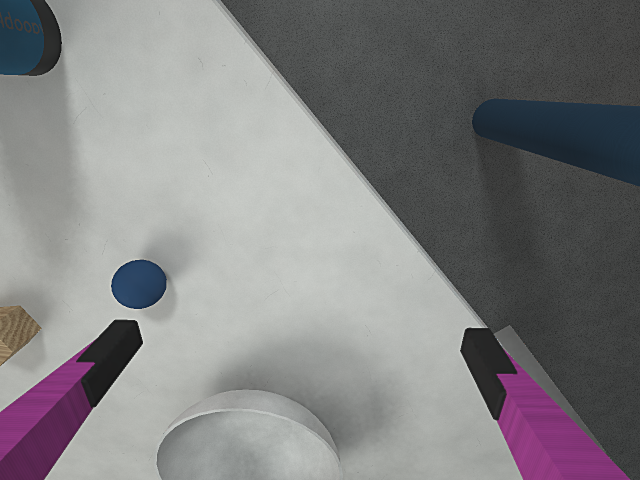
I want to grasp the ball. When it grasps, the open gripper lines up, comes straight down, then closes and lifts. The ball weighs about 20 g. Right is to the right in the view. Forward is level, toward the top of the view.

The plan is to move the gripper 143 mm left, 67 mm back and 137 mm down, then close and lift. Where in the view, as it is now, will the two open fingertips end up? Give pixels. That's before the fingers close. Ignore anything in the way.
[73, 282] and [205, 285]

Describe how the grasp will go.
It's held firmly, and lifts cleanly.
